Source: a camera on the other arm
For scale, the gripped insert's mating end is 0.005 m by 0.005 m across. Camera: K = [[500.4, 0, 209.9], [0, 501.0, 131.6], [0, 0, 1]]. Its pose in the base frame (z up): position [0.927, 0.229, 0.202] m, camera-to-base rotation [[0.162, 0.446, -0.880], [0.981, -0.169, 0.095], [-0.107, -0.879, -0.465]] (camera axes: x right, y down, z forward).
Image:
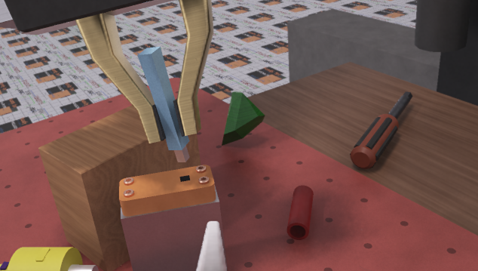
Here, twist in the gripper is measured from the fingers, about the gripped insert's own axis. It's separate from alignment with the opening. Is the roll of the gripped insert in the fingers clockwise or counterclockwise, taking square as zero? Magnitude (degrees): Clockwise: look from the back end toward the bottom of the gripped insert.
Hard to tell from this view: somewhere between 43.0° clockwise and 6.0° counterclockwise. I'd look again from closer, or from another side.

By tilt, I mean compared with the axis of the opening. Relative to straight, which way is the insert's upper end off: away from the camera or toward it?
Its upper end is off away from the camera.

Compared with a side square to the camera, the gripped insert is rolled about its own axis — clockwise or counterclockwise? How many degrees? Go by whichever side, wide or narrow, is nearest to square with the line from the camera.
Can't tell exactly from this view: probably between 52.0° clockwise and 3.0° clockwise. A closer look or another angle would help.

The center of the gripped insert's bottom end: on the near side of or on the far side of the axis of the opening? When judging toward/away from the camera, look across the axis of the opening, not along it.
near side

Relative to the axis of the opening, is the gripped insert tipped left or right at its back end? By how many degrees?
7.9° left

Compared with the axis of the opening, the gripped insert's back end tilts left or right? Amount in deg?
7.9° left

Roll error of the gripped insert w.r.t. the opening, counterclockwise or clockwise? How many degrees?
Can't tell exactly from this view: probably between 56.0° clockwise and 7.0° clockwise. I'd look again from closer, or from another side.

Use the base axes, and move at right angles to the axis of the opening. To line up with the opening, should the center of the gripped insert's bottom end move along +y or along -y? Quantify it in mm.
0.8 mm -y

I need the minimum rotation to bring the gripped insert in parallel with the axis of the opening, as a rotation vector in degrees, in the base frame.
[-8, 2, 0]

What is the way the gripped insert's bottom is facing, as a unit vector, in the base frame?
[0.04, 0.14, -0.99]

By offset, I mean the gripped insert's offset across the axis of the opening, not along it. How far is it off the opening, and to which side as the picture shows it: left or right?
0.9 mm to the right

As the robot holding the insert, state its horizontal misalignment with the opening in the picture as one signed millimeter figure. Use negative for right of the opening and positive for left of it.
-0.9 mm

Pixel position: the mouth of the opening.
(184, 178)

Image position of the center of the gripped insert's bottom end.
(183, 159)

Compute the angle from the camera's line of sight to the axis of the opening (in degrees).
57.5

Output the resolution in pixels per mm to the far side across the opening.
1.0

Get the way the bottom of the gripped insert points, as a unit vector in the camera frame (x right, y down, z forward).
[0.25, 0.86, 0.44]

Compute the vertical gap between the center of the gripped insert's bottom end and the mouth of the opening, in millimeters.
14.0

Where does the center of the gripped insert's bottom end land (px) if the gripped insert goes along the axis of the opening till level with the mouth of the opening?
(187, 181)

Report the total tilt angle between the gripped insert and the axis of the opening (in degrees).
8.2
